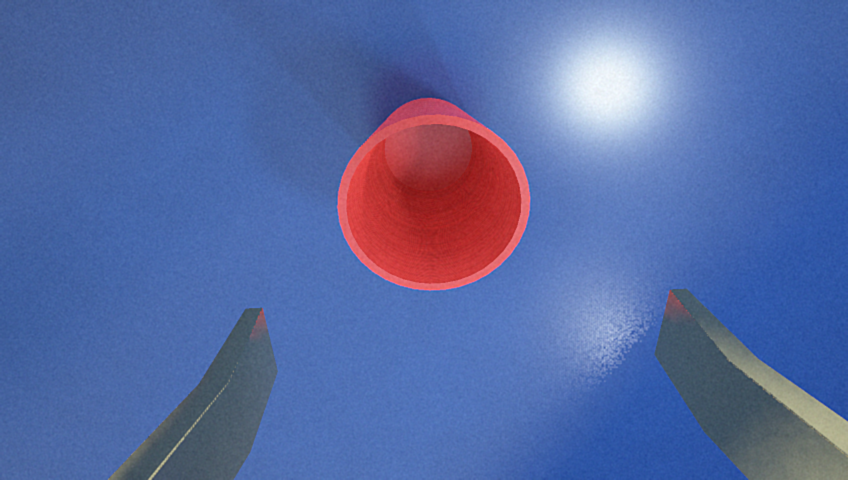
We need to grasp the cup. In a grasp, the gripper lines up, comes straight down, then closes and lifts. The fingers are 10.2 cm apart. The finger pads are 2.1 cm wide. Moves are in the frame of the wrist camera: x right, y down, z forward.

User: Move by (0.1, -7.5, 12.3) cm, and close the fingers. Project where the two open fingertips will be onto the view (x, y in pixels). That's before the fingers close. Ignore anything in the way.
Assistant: (348, 144) and (547, 135)

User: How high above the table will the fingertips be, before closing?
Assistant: 2.2 cm

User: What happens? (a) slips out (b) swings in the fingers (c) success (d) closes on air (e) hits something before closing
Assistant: c
